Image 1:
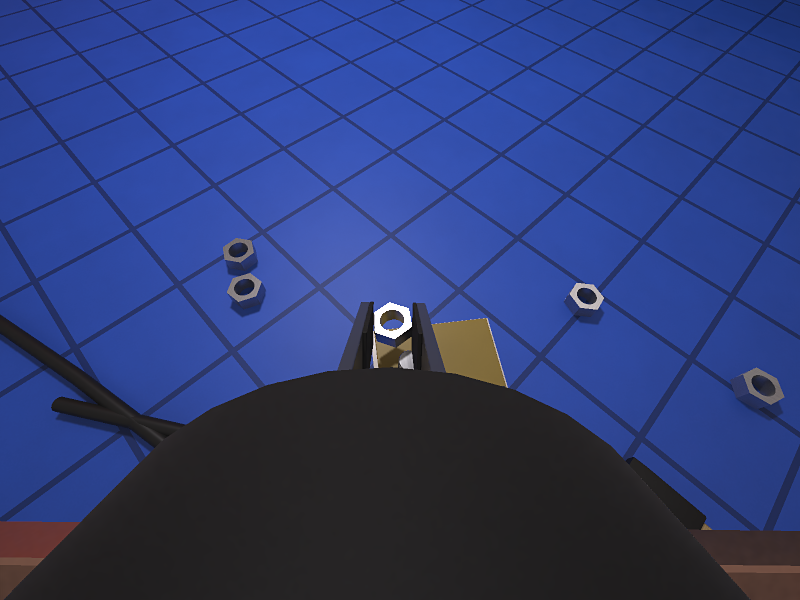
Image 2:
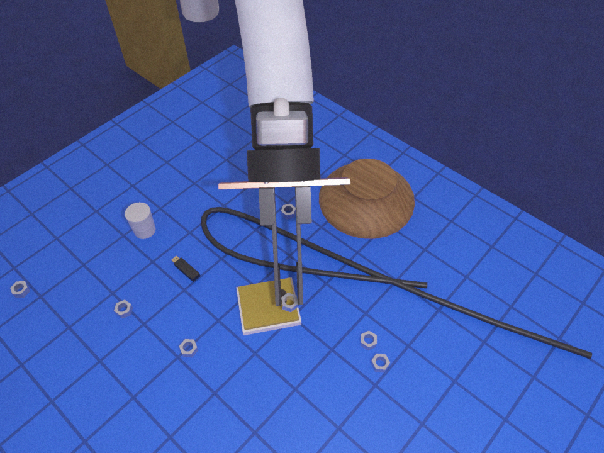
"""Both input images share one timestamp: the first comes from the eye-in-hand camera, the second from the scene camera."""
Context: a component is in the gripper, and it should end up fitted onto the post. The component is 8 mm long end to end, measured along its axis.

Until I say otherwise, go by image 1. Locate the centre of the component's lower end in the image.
[393, 329]
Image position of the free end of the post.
[409, 360]
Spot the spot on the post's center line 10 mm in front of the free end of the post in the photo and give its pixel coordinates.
[411, 351]
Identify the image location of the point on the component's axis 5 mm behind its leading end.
[392, 324]
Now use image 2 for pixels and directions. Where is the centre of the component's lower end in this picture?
[289, 304]
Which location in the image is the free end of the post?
[281, 293]
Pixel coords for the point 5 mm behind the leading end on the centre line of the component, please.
[289, 302]
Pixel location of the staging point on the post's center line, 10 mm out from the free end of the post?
[281, 288]
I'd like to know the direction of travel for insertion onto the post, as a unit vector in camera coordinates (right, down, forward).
[0.01, 0.60, 0.80]
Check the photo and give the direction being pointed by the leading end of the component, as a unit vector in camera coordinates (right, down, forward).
[-0.08, 0.56, 0.82]
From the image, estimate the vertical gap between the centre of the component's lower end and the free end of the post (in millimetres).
1.0 mm
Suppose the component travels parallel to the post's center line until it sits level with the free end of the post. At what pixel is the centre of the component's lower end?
[289, 304]
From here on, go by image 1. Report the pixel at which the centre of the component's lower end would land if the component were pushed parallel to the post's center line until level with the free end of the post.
[393, 330]
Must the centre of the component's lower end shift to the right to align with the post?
yes
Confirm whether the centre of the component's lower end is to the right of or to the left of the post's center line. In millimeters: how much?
left, 8.2 mm
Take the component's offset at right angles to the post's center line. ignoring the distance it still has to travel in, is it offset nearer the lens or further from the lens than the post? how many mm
further from the lens, 13.6 mm
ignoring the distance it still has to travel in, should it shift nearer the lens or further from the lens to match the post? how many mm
nearer the lens, 13.6 mm
